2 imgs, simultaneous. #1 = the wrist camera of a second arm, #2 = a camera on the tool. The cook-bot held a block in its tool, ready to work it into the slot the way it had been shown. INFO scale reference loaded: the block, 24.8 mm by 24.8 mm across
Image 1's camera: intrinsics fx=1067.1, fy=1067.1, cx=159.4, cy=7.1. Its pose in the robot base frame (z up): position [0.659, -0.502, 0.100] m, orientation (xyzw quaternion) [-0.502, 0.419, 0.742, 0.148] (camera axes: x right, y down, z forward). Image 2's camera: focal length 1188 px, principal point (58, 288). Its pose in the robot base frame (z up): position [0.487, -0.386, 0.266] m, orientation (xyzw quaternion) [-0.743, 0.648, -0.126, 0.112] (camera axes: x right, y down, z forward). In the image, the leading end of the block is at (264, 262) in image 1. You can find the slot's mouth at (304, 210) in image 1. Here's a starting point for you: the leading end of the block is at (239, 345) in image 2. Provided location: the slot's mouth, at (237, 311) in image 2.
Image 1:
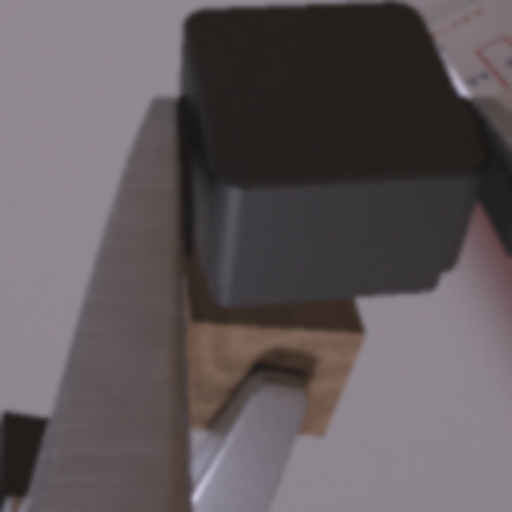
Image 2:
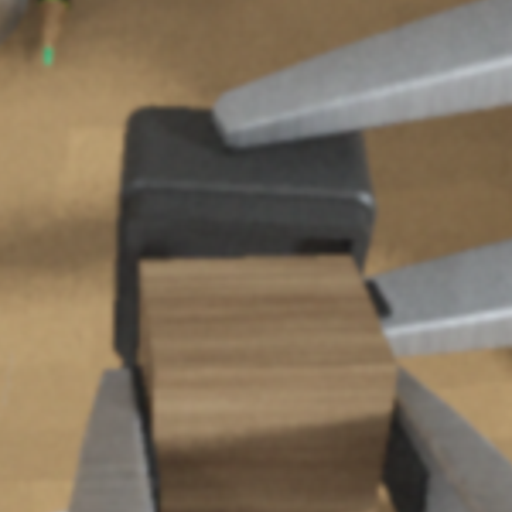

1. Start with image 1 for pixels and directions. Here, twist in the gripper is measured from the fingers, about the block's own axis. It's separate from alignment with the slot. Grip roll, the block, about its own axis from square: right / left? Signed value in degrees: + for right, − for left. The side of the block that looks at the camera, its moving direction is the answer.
0.0
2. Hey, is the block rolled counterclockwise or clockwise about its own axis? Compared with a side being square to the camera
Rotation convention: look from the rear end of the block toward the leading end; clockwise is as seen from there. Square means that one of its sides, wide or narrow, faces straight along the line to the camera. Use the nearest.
clockwise
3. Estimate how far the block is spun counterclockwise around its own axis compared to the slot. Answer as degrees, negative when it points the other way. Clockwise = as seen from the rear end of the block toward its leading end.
1.7
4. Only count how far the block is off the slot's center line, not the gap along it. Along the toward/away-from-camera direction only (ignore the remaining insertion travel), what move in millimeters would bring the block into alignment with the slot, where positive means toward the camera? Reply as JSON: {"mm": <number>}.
{"mm": -1.0}
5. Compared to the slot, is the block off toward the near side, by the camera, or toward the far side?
Toward the near side, 1.0 mm.
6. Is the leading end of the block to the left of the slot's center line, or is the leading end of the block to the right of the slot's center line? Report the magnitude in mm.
left, 4.4 mm
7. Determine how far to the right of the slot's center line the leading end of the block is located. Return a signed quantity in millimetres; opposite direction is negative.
-4.4
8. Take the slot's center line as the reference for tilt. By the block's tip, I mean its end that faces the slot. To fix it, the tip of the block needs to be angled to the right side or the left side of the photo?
It needs to be angled to the left side.
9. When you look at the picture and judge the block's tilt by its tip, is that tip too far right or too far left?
The tip is too far right.
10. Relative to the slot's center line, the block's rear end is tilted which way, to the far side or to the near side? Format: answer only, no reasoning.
near side
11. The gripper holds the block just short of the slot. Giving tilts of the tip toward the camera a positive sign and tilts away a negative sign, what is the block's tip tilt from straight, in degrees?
-8.3°
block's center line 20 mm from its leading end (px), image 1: (234, 355)
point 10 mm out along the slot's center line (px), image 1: (296, 256)
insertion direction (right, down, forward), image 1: [0.03, -0.79, -0.61]
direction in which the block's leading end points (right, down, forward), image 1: [0.18, -0.84, -0.51]
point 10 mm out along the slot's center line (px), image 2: (238, 364)
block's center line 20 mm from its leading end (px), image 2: (265, 449)
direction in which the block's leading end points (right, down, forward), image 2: [-0.01, -0.52, 0.85]
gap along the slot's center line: 11.3 mm
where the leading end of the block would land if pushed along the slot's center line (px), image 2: (237, 285)
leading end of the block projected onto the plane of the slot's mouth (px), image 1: (272, 209)
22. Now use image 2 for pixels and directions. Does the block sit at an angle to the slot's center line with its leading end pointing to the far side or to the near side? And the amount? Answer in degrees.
far side, 8.8 degrees
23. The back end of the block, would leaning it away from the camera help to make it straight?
Yes
